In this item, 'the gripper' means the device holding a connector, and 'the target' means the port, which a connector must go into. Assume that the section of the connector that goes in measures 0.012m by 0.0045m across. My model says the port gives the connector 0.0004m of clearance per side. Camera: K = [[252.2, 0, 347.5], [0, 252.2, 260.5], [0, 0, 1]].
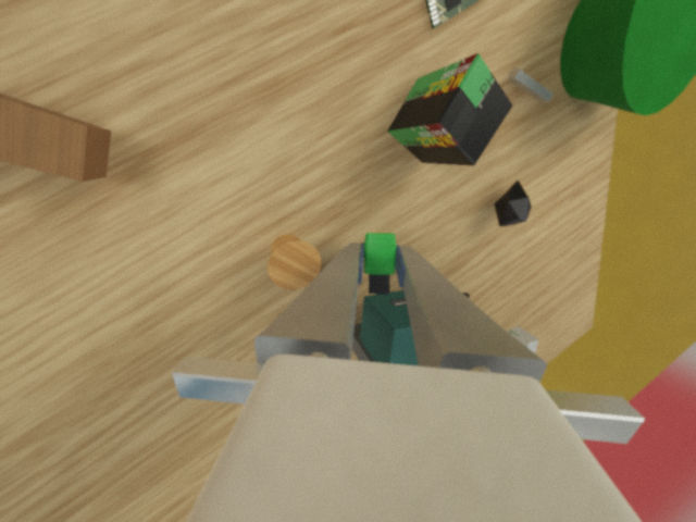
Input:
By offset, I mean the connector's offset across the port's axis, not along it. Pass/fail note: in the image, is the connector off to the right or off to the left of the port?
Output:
Off to the left
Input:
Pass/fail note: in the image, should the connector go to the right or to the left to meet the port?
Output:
To the right
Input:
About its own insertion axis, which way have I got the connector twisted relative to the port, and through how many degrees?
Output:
Clockwise, through 26 degrees.
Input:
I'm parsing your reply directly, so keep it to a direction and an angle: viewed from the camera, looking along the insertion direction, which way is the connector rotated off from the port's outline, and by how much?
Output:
clockwise 26°
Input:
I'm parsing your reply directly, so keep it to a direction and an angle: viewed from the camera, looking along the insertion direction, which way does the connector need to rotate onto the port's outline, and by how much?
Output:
counterclockwise 26°
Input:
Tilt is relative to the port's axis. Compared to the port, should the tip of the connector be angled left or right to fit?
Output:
Left.
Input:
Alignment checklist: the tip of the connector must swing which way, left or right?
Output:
left
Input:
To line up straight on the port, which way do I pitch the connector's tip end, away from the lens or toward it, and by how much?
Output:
Away from the lens, 9°
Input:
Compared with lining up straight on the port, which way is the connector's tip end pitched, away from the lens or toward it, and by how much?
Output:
Toward the lens, 9°
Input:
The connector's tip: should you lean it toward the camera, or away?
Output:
away
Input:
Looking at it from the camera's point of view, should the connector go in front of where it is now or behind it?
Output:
behind
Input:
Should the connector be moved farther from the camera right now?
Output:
Yes
